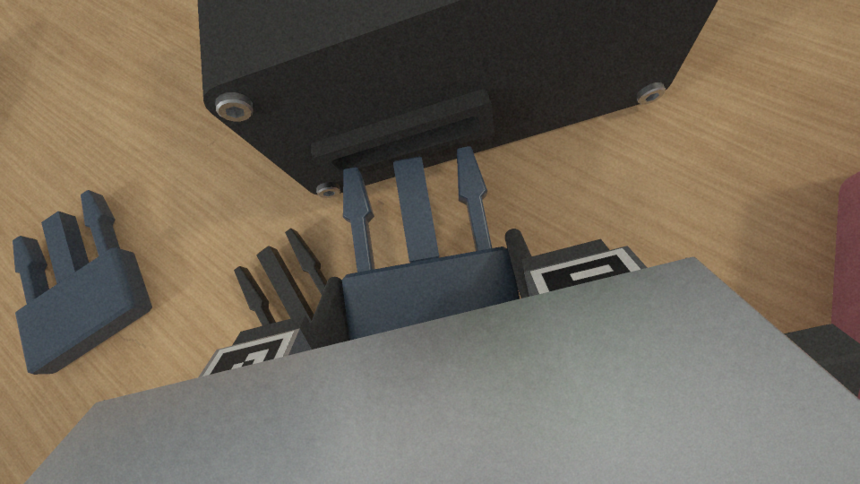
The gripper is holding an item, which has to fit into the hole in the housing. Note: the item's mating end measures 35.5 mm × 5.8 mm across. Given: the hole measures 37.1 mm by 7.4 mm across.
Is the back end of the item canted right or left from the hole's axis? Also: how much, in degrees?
2.7 degrees left
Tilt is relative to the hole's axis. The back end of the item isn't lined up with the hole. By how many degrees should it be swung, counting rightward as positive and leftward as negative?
+2.7°
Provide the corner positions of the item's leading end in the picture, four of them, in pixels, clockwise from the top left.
x=342, y=169, x=471, y=145, x=470, y=155, x=348, y=178
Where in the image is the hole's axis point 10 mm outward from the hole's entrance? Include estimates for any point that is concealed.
x=414, y=182
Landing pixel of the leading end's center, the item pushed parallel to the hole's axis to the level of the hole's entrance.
x=406, y=153
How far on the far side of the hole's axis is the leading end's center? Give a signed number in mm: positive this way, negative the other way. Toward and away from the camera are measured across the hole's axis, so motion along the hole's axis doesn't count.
3.6
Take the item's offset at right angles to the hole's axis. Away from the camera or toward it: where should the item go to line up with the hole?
Toward it
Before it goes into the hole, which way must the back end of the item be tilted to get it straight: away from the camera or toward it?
The back end must be tilted 4.7° toward the camera.
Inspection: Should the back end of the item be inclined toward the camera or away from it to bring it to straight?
The back end should be inclined 4.7° toward the camera.
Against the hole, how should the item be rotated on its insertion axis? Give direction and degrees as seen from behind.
Anticlockwise 7.8°
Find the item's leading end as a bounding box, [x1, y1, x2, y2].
[342, 145, 471, 178]
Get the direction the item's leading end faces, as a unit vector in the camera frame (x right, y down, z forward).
[-0.17, -0.96, 0.21]
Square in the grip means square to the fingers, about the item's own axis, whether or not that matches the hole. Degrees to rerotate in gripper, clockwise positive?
-7.7°
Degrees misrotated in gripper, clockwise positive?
+7.7°
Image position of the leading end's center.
x=408, y=162
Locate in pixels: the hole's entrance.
x=405, y=146
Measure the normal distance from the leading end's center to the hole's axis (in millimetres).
3.6
